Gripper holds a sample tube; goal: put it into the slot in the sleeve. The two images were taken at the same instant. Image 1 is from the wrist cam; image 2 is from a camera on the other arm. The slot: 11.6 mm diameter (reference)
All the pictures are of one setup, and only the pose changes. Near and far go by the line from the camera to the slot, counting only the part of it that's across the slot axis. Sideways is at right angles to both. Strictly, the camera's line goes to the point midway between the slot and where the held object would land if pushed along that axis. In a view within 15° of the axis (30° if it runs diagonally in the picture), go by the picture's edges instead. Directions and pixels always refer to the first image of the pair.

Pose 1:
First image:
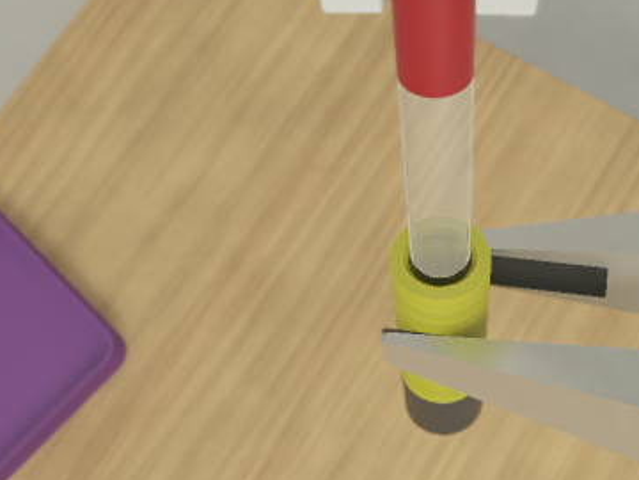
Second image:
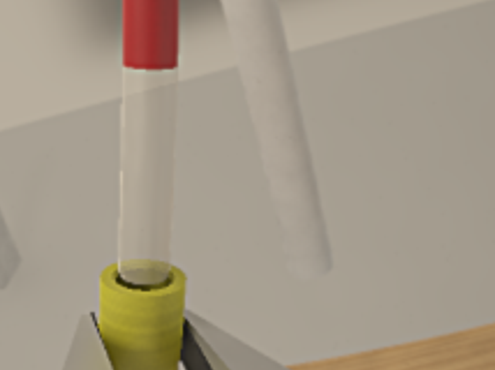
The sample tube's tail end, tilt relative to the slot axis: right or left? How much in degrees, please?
0°

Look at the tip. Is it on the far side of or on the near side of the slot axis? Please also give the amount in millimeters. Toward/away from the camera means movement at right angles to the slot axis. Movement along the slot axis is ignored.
0 mm

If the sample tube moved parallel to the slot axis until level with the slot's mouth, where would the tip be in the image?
(440, 256)

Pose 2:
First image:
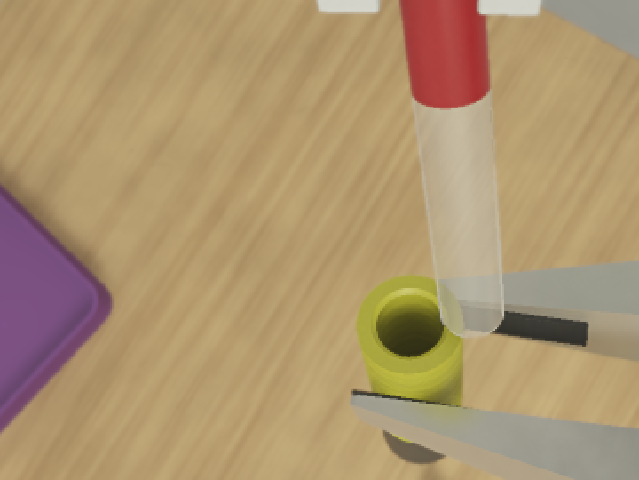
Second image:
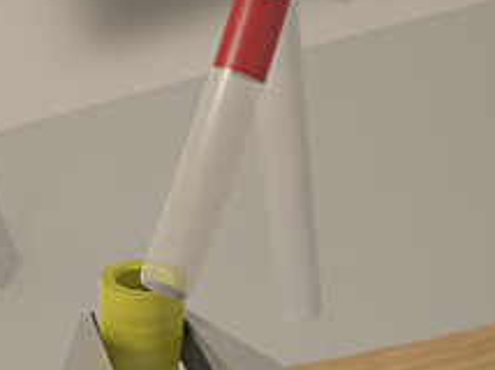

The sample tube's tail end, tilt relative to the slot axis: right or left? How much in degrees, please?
3° left

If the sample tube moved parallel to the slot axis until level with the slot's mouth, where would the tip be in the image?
(472, 321)

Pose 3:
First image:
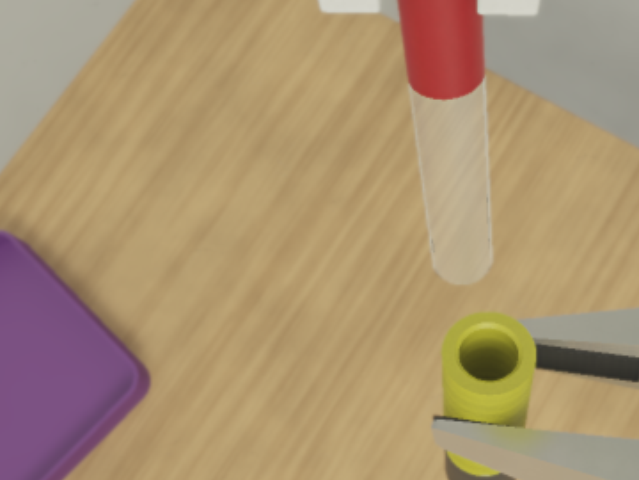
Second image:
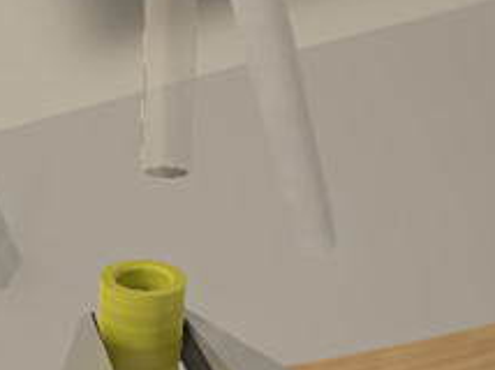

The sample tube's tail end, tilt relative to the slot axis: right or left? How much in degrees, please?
3° left

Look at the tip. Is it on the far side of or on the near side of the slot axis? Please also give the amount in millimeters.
6 mm to the far side

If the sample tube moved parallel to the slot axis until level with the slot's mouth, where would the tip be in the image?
(461, 323)

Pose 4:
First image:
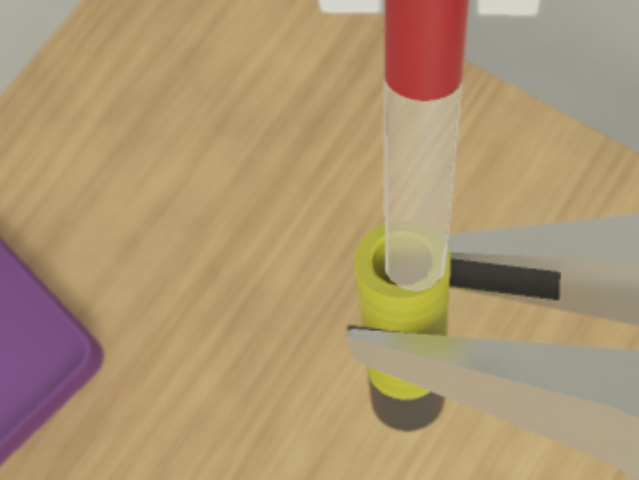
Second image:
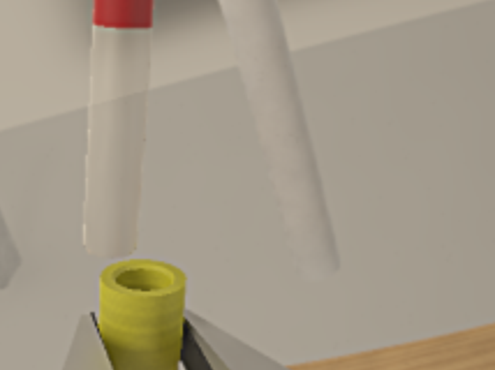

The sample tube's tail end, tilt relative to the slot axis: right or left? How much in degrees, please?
2° right

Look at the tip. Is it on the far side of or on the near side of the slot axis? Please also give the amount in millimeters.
9 mm to the near side

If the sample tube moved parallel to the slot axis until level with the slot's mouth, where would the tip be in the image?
(415, 296)

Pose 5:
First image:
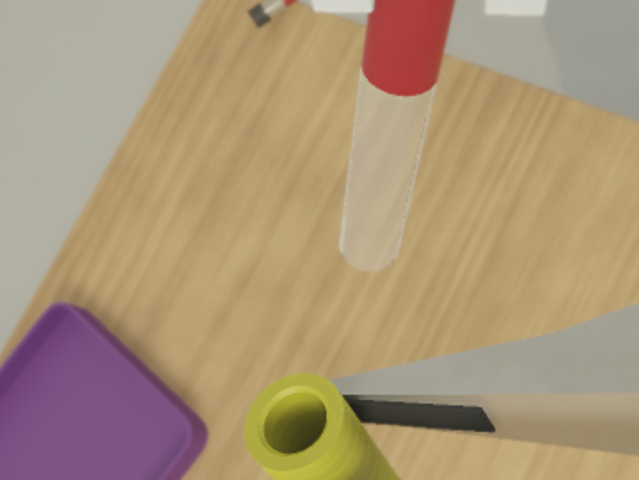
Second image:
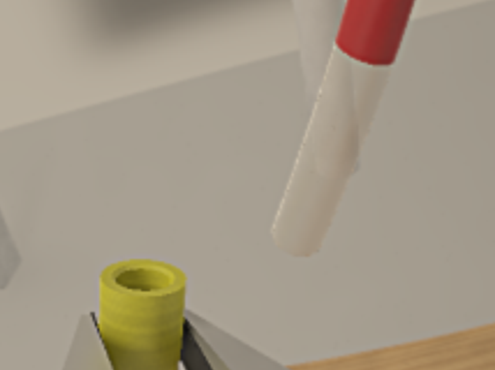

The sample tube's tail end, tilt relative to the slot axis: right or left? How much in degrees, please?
18° right

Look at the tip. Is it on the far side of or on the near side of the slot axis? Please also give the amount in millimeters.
15 mm to the far side

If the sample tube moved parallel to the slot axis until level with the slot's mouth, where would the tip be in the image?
(385, 281)

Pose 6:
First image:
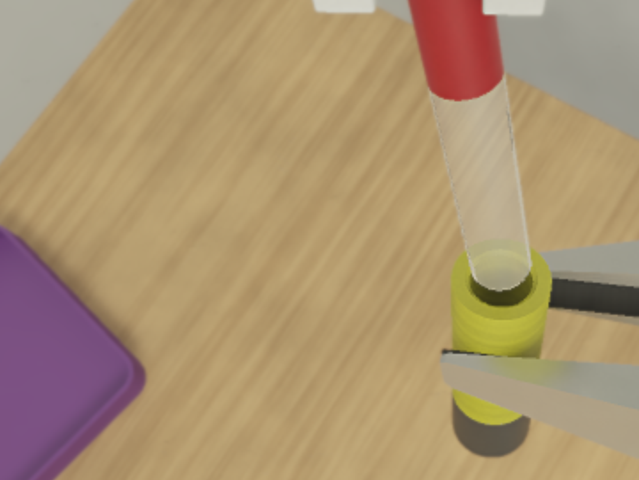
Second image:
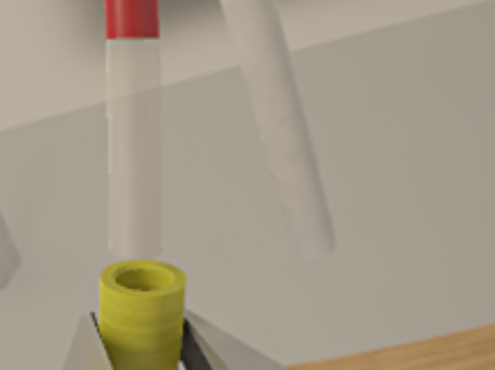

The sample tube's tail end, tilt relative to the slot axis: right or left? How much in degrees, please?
9° left

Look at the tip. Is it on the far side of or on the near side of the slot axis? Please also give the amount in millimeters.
2 mm to the near side

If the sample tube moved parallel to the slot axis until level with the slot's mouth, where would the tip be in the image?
(500, 285)
